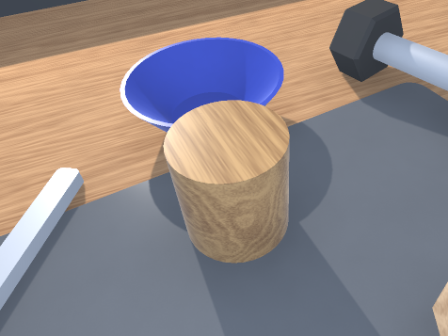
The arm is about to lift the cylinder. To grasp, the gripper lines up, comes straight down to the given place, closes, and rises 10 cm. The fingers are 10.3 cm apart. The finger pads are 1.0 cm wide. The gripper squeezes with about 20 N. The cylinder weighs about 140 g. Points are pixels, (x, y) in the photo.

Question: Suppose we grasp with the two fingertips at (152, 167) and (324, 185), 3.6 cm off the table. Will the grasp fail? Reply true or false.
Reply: false
